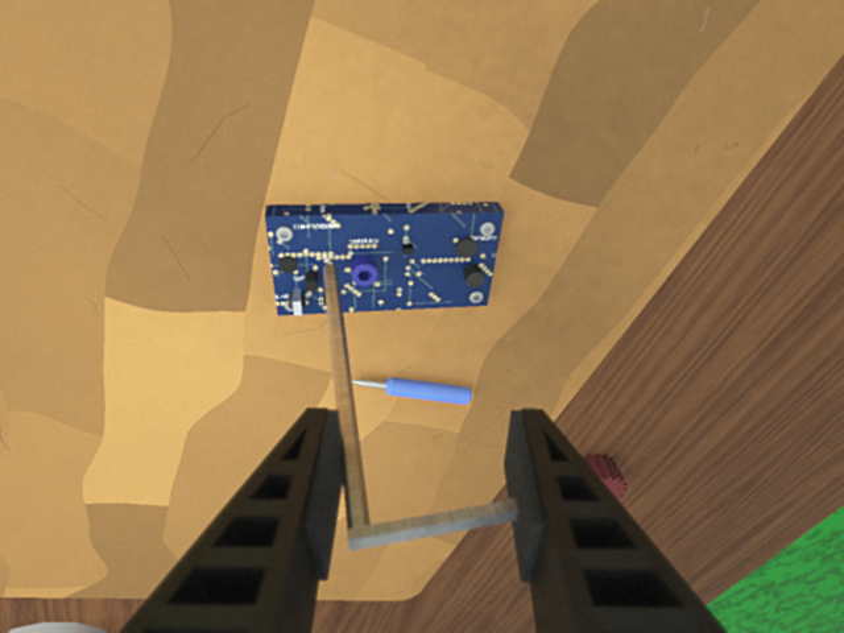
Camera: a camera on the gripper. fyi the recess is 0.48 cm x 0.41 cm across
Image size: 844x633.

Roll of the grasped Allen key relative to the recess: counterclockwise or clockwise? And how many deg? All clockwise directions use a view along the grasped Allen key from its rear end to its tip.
Hard to tell from this view: probably between 4 degrees clockwise and 25 degrees counterclockwise. I'd look again from closer, or from another side.
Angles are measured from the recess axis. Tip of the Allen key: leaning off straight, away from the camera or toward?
Toward
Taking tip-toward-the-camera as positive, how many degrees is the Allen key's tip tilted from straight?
2 degrees
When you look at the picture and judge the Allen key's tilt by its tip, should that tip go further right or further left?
The tip should go further right.
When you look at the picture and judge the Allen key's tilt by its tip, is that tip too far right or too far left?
The tip is too far left.
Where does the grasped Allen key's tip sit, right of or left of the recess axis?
left
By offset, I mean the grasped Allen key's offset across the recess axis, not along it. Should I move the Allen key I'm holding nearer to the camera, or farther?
I should move it farther.
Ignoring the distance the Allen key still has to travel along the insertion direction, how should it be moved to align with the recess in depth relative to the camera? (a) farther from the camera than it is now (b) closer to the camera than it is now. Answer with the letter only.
a
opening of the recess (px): x=364, y=276
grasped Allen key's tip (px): x=330, y=268
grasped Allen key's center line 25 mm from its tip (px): x=336, y=323
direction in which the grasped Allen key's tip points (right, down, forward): [-0.19, -0.65, 0.74]
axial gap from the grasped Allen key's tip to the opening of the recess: 10.7 mm
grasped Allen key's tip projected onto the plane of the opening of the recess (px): x=329, y=249
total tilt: 2 degrees
